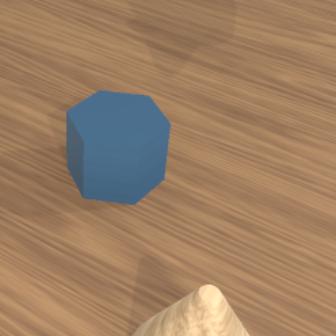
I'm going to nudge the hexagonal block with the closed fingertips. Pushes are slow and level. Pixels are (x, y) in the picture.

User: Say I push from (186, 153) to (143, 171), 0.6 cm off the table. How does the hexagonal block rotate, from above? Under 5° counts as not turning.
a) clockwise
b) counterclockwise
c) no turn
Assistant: a
